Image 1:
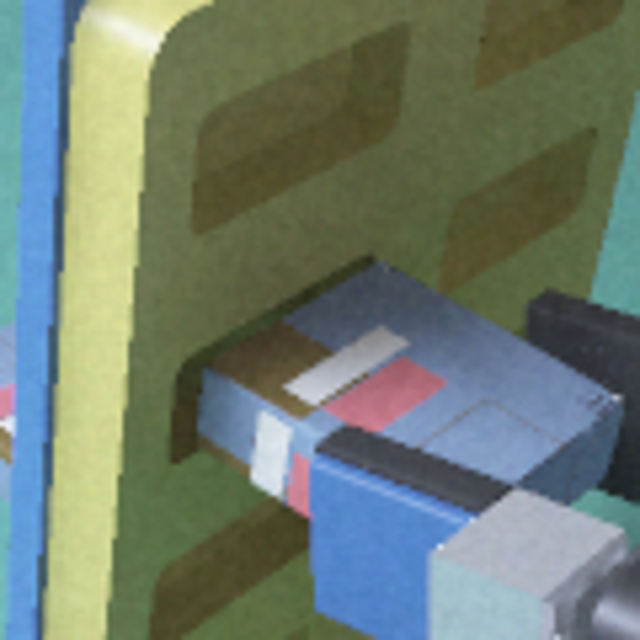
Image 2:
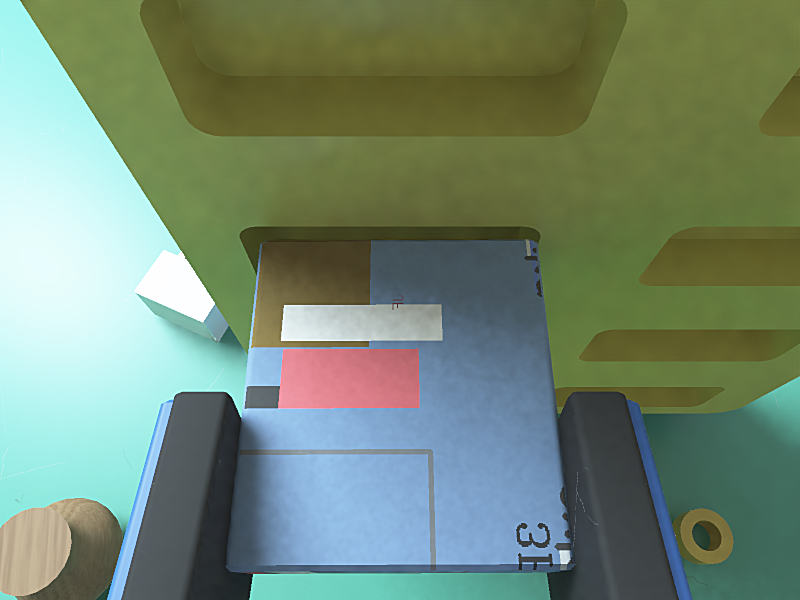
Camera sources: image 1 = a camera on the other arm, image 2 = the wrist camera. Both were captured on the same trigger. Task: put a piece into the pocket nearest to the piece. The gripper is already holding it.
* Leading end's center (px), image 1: (289, 349)
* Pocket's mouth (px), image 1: (275, 355)
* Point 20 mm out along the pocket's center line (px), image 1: (390, 424)
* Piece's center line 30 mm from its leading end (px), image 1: (465, 454)
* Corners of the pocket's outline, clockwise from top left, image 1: (176, 363), (378, 246), (361, 349), (165, 472)
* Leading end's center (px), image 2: (399, 262)
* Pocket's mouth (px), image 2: (390, 258)
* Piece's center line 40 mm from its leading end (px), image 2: (400, 552)
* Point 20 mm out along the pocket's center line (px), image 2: (389, 385)
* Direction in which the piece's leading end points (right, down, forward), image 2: [0.00, -0.90, 0.43]
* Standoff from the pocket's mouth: 1.3 mm
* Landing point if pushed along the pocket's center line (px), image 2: (399, 254)
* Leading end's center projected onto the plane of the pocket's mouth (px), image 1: (282, 344)
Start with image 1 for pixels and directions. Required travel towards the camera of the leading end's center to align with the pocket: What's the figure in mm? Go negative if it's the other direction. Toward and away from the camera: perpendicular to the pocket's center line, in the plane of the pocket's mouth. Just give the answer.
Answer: 0.2
